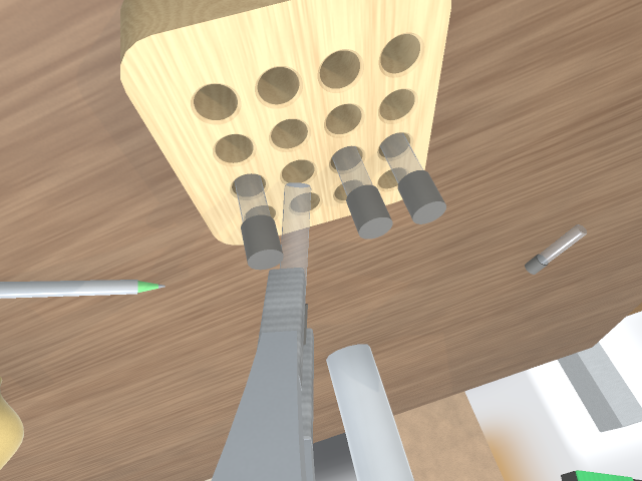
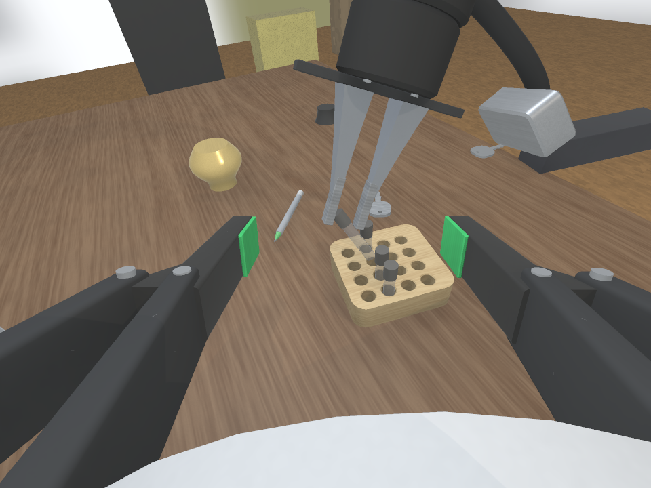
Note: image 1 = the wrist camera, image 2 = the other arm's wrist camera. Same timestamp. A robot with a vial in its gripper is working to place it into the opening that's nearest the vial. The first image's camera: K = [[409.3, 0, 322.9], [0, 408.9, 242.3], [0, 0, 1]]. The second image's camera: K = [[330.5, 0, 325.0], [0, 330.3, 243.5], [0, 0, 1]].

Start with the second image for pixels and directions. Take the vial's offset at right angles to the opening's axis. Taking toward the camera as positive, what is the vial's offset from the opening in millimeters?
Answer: -0.7 mm

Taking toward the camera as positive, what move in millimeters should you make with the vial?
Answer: 0.7 mm

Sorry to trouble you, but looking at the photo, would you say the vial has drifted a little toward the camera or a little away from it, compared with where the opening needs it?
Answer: away

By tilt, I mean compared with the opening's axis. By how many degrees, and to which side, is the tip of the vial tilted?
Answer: 33.6° to the right

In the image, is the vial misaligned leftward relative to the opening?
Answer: Yes

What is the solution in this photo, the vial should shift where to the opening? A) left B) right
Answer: B

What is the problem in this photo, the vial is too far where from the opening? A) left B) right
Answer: A

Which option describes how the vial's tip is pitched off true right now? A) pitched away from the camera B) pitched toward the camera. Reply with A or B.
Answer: B

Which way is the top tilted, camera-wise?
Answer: Away from the camera.
